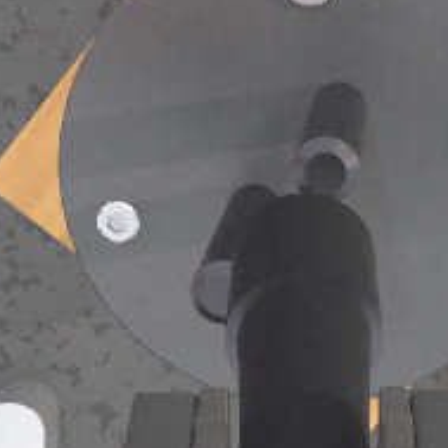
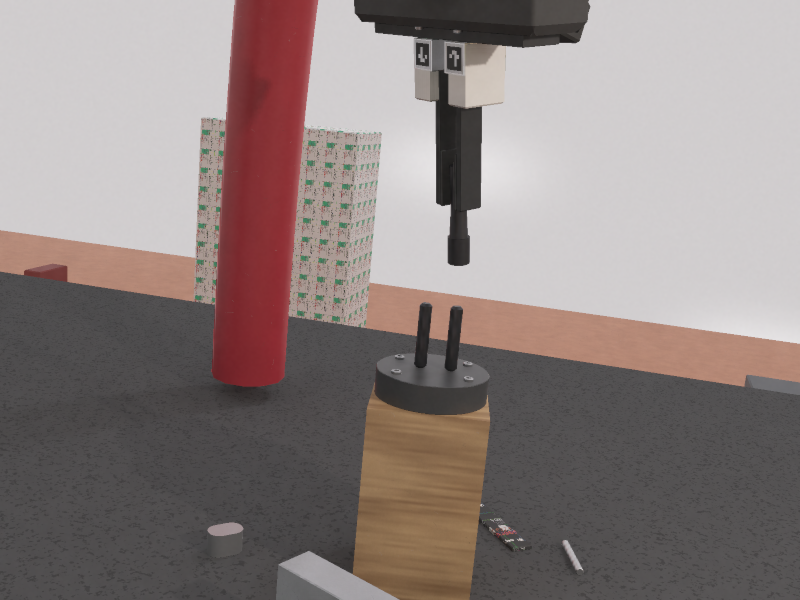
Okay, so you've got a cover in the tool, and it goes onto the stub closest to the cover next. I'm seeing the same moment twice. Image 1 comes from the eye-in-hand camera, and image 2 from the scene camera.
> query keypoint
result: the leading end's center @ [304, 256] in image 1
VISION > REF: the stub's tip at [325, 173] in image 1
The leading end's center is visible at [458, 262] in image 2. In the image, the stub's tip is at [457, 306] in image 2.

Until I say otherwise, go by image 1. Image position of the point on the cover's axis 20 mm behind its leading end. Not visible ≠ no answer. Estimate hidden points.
[304, 366]
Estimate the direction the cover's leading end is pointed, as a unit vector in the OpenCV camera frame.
[-0.04, -0.40, 0.92]
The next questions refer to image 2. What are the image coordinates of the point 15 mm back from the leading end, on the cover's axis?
[458, 238]
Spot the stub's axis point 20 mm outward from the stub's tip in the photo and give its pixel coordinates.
[460, 273]
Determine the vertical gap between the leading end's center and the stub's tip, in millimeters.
26.4
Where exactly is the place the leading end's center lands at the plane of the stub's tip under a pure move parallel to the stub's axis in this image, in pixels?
[454, 306]
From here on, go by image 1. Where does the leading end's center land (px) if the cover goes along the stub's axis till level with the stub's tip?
[318, 189]
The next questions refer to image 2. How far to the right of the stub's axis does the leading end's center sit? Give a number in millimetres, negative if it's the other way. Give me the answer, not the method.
-1.9
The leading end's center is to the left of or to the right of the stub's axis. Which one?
Left
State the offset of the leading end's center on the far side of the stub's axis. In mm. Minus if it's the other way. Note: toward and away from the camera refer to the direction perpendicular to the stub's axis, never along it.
-0.6
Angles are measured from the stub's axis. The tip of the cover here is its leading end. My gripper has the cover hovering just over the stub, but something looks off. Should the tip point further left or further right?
Further left.
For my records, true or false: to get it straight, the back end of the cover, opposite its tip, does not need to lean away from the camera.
False
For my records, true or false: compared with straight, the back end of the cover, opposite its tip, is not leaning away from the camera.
True
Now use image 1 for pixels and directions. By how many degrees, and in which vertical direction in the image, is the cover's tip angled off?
10° up
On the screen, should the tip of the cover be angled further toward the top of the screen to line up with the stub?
No
